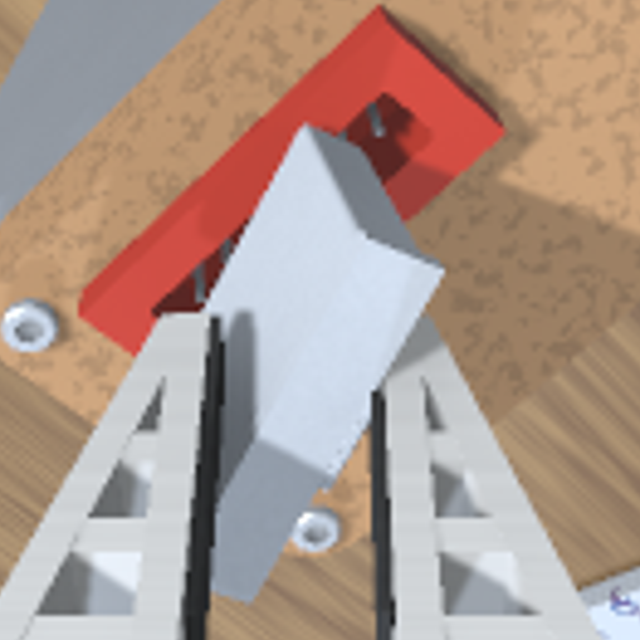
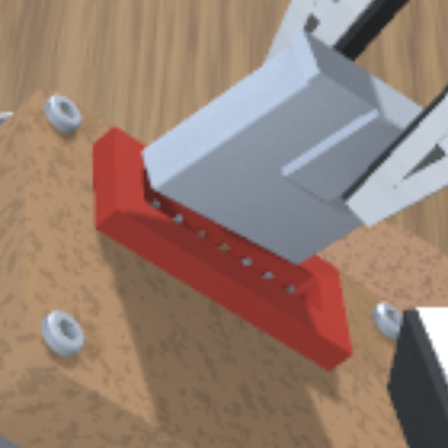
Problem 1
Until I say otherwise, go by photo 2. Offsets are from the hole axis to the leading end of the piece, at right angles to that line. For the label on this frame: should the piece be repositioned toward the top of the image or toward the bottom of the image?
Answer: Bottom
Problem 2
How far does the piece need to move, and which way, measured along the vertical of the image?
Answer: 4 mm toward the bottom
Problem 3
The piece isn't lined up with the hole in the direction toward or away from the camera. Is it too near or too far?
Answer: Too near
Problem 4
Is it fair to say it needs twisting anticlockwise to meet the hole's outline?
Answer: No
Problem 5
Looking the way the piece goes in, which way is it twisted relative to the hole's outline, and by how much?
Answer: Counterclockwise, 16°
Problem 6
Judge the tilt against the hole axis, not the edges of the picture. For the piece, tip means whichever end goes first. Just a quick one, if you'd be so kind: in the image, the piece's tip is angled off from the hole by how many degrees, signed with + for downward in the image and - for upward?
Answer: -5°
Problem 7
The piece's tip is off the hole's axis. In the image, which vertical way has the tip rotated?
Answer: Up
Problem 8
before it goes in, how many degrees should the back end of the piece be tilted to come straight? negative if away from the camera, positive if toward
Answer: +4°
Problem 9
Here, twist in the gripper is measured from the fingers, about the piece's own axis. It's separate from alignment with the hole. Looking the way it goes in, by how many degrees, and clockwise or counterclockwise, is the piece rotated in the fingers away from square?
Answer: It's rotated 28° clockwise away from square.
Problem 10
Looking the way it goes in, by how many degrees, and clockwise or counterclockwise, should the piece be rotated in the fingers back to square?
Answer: It should be rotated 28° counterclockwise back to square.
